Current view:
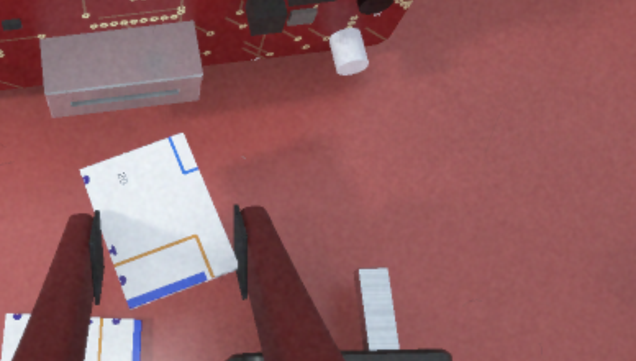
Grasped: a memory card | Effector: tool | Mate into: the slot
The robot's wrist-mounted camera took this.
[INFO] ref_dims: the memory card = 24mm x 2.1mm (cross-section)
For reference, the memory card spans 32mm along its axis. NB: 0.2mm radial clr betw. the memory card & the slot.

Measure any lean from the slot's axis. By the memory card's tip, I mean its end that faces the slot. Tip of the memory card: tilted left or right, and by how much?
Left by 13.0°
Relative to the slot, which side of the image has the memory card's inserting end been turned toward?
Left
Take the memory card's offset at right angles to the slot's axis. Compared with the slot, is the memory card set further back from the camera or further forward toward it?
Further back
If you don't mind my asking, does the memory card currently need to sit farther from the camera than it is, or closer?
closer
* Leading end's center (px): (131, 152)
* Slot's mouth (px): (124, 98)
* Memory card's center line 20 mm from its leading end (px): (164, 235)
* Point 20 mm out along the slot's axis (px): (135, 181)
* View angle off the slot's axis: 63.8°
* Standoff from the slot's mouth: 12.5 mm
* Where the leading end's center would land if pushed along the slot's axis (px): (124, 100)
